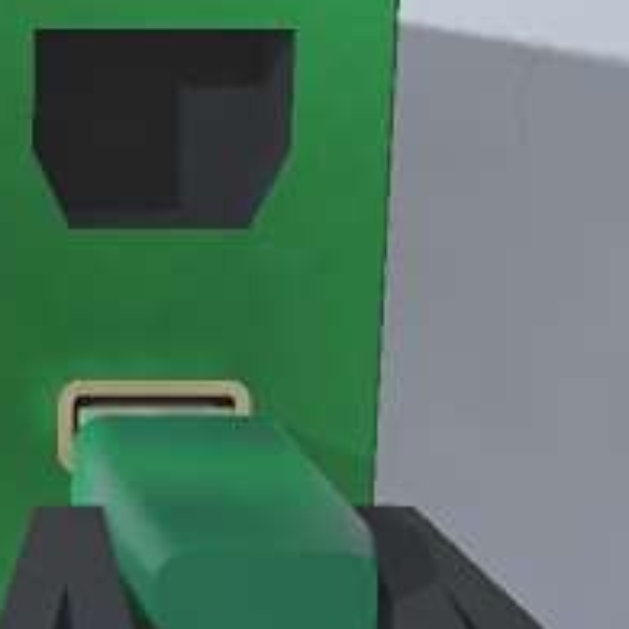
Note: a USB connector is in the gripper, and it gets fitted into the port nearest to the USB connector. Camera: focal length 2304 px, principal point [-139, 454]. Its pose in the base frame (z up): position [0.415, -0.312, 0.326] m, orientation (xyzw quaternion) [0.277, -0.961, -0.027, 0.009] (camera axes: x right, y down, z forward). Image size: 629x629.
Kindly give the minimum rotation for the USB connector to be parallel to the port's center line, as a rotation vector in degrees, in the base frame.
[0, 0, 0]

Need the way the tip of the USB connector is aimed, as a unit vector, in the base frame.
[0.09, -0.14, -0.99]

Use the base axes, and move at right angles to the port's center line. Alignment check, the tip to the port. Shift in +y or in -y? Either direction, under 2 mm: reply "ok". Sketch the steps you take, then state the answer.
Move right ≈ 0.2 mm, along [-0.85, -0.53, 0.00]
Move down in the image ≈ 0.0 mm, along [-0.52, 0.83, -0.17]
y: 0.2 × -0.53 + 0.0 × 0.83 = -0.1 mm
So: ok
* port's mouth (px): [153, 427]
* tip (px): [155, 435]
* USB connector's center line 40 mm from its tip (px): [243, 576]
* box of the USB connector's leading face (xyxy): [77, 406, 234, 463]
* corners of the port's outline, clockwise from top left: [73, 394], [235, 394], [233, 459], [72, 459]
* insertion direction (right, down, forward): [0.00, -0.22, 0.97]
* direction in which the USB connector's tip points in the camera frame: [-0.01, -0.22, 0.97]
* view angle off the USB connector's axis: 15 deg
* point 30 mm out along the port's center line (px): [211, 523]
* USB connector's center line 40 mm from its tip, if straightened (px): [239, 578]
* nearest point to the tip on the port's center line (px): [158, 435]
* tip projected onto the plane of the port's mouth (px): [151, 427]
